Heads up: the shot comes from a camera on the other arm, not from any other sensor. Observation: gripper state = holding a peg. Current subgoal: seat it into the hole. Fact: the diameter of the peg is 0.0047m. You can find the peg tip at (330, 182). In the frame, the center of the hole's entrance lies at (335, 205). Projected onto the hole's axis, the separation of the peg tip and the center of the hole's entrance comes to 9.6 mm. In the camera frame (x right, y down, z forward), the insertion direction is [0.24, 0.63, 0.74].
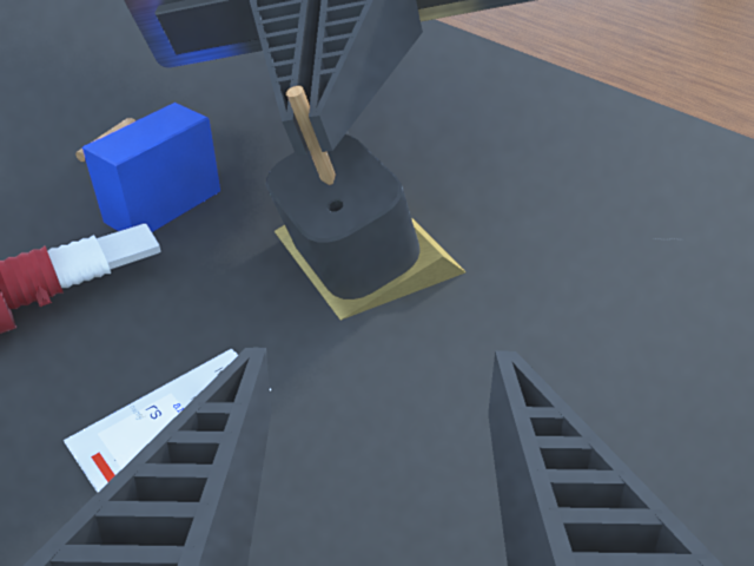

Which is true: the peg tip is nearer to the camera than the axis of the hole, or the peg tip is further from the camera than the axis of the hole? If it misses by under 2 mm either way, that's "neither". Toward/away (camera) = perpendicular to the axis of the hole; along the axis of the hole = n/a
neither
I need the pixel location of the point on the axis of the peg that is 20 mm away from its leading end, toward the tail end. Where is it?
(310, 132)
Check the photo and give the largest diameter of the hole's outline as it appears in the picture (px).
16
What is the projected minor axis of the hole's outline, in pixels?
10
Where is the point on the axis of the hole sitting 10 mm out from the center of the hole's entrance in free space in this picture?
(326, 182)
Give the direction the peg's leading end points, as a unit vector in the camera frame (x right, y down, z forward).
[0.24, 0.63, 0.74]
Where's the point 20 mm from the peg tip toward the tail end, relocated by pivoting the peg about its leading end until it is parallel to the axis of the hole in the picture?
(310, 132)
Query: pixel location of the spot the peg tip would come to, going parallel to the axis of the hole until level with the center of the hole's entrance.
(338, 204)
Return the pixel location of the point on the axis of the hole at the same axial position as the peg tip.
(326, 183)
